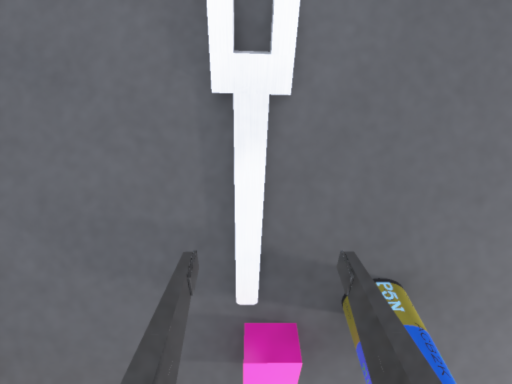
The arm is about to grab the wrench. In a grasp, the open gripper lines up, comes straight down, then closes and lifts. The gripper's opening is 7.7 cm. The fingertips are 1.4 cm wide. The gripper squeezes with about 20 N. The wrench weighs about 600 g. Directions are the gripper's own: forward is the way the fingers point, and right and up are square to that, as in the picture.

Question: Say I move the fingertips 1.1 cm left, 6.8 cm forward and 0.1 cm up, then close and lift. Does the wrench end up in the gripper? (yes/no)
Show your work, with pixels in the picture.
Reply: Open fingertips: (198, 190) and (300, 190)
Their height above the table: 0.8 cm
Way in: clear.
The fingers overlap it by 0.5 cm from their tips.
Width at the pads: 2.1 cm
Once gripped, the pads press on it head-on.
Weight: about 600 g
Center of mass: (249, 183), 0.5 cm horizontally from the middle of where it's gripped
The pads can hold that.
Answer: yes

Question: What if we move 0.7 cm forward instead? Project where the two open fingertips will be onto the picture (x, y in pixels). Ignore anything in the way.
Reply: (200, 249) and (335, 249)

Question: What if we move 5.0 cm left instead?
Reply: (105, 259) and (247, 258)

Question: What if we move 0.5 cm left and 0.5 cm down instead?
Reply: (190, 264) and (328, 264)

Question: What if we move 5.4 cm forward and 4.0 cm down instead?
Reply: (214, 242) and (311, 242)

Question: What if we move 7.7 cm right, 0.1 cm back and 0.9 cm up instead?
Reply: (342, 248) and (485, 248)

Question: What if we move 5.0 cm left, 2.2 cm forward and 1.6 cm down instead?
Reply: (127, 250) and (248, 250)

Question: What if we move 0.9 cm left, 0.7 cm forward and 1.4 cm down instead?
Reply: (187, 266) and (316, 265)
